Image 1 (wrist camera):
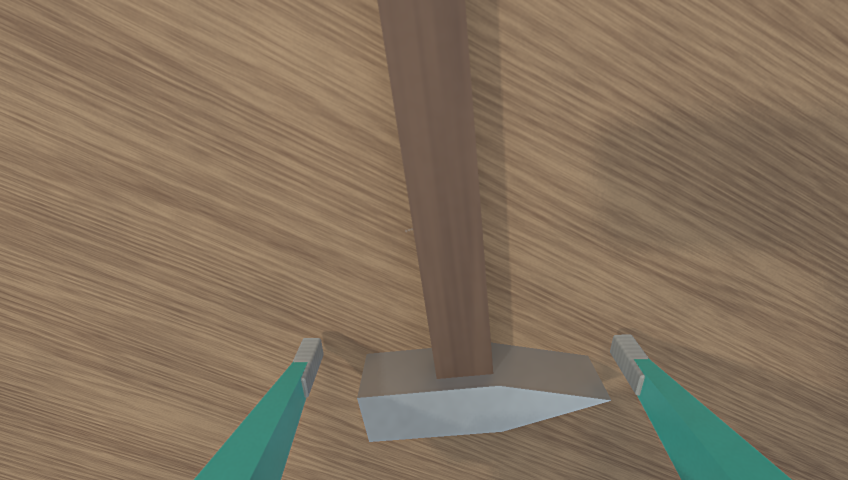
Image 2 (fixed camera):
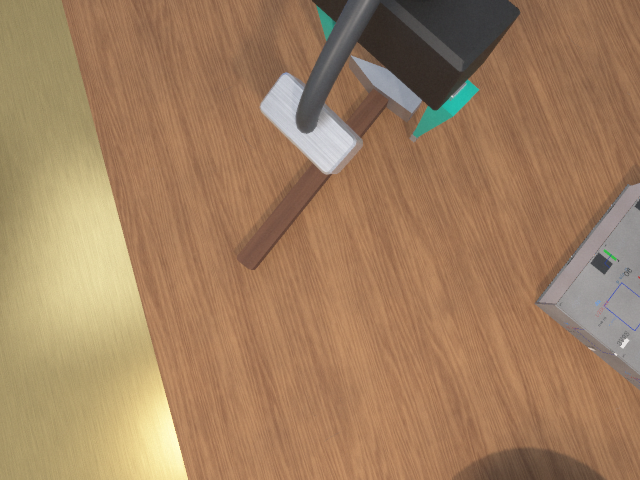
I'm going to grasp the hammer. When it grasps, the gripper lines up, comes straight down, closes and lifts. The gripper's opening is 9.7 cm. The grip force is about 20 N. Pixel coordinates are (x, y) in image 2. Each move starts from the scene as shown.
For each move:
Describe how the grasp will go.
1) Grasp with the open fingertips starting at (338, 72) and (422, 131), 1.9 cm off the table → The fingers miss it, and close on air.
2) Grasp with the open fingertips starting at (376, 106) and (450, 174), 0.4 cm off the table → A finger hits the hammer on the way in.
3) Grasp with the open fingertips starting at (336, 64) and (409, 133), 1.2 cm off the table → It's held firmly, and lifts cleanly.
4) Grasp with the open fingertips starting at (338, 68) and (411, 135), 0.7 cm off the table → It's held firmly, and lifts cleanly.
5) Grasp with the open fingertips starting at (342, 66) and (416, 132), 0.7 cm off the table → It's held firmly, and lifts cleanly.
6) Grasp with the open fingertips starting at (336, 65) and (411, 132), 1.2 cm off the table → It's held firmly, and lifts cleanly.
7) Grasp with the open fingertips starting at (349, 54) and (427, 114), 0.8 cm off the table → It slips out as the fingers close.
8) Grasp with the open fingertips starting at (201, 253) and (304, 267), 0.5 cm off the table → It swings in the fingers, since they grip too far from its center of mass.
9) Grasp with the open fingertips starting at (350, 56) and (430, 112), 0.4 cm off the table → It slips out as the fingers close.
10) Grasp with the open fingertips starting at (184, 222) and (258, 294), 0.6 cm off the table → The fingers miss it, and close on air.
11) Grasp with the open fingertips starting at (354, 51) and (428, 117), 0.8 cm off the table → It slips out as the fingers close.
